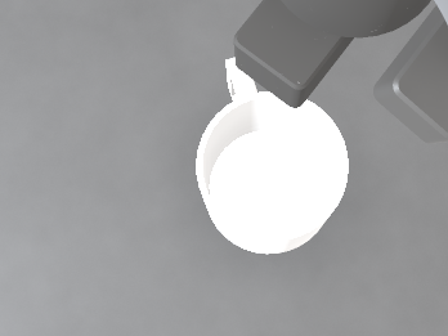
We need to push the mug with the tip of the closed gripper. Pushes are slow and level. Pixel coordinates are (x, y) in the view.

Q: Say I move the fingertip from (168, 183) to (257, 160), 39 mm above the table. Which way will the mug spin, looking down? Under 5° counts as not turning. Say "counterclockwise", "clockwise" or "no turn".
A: clockwise
